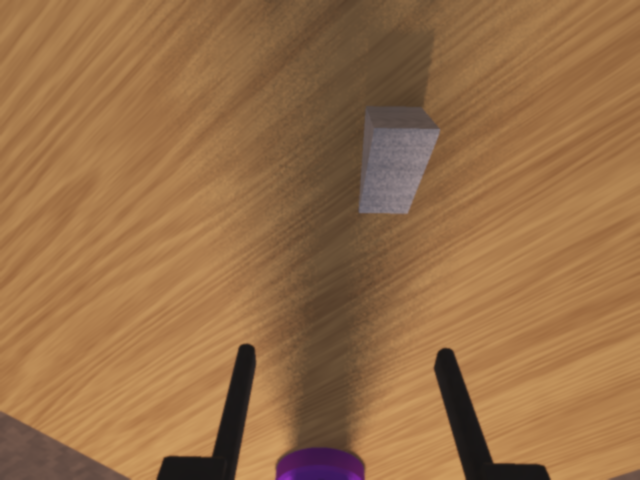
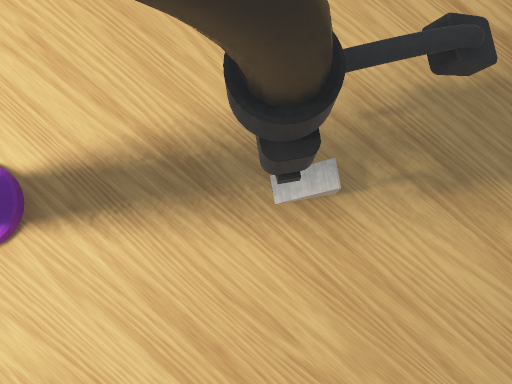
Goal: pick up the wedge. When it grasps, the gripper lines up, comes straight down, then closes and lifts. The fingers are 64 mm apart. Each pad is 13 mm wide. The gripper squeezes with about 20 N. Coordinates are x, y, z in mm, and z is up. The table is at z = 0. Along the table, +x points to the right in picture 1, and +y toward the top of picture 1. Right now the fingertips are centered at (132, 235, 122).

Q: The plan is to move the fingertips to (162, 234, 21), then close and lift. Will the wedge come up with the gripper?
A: No

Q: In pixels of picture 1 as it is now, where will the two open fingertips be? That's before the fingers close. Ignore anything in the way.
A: (334, 219) and (445, 222)

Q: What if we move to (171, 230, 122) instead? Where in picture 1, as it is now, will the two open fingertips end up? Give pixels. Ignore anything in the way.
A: (363, 363) and (538, 366)

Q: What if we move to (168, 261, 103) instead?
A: (357, 263) and (532, 267)

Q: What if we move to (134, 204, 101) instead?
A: (274, 365) and (418, 368)

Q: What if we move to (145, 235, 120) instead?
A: (294, 347) and (470, 351)

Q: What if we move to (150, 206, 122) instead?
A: (307, 403) and (468, 407)

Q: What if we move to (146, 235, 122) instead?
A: (295, 353) and (472, 357)

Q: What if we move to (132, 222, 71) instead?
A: (274, 290) and (405, 293)

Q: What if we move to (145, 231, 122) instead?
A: (292, 359) and (468, 363)
